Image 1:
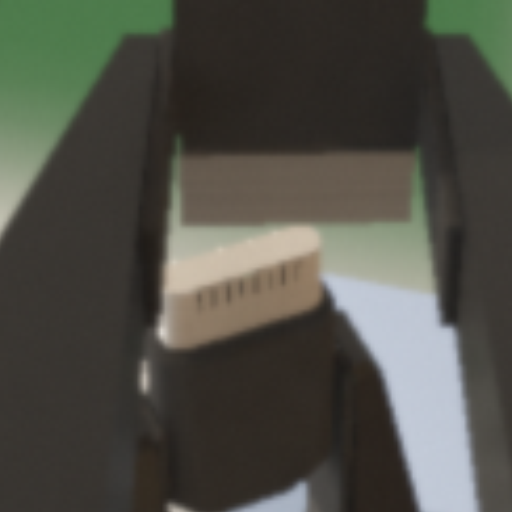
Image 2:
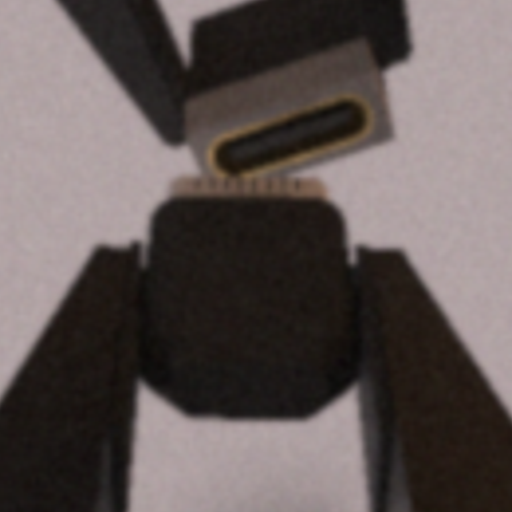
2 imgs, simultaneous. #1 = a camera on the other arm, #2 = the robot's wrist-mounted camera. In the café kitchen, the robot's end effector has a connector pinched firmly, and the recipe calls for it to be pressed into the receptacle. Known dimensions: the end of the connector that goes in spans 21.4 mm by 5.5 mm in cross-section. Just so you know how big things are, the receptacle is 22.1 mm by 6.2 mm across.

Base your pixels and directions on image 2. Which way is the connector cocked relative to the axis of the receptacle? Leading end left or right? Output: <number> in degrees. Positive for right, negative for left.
0.1

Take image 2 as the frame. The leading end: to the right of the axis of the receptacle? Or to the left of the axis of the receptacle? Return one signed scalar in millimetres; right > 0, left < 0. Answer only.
-6.0

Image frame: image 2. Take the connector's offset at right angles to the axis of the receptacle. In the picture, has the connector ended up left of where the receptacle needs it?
Yes

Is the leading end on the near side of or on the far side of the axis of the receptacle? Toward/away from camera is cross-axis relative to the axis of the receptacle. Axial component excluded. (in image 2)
far side

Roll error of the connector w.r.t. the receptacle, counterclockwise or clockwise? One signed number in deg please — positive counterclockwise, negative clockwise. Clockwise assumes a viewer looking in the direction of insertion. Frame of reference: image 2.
-21.6
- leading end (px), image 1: (240, 258)
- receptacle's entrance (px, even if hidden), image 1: (293, 192)
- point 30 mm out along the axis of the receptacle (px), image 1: (290, 358)
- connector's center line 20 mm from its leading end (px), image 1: (241, 366)
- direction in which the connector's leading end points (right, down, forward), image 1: [0.00, -0.76, -0.65]
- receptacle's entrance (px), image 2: (290, 138)
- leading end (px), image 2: (247, 194)
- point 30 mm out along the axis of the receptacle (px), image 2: (297, 251)
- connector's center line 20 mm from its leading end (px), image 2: (248, 273)
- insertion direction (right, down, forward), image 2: [0.02, -0.55, 0.84]
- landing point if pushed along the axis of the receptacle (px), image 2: (246, 154)
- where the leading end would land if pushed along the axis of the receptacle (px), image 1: (239, 192)
